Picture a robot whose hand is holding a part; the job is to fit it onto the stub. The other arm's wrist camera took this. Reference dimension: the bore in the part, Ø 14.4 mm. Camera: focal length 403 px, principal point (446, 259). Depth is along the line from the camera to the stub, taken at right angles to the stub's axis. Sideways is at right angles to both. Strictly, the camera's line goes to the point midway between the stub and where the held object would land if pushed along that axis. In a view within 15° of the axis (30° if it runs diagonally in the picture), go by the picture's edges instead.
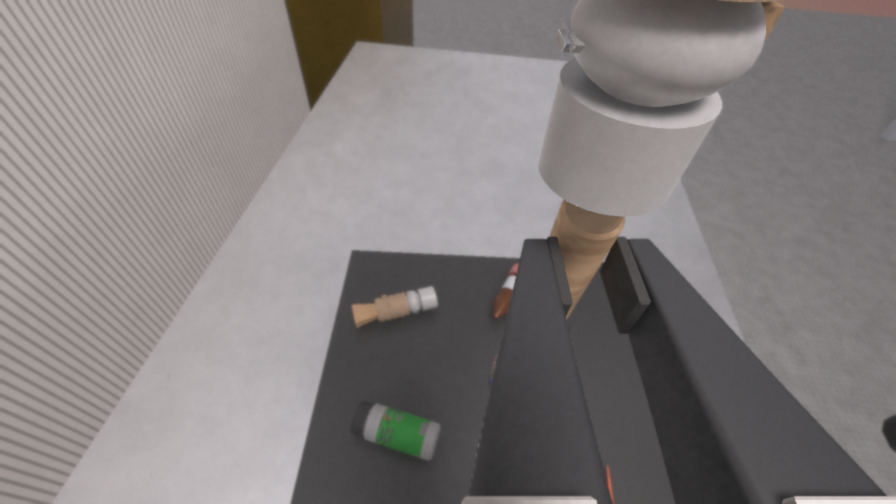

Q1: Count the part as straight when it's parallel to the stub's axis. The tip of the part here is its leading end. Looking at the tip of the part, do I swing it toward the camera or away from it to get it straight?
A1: Away
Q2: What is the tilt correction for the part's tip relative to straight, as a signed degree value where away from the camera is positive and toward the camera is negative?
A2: +8°
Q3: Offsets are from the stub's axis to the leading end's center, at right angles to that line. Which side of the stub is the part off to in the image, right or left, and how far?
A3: Left, 1.7 mm
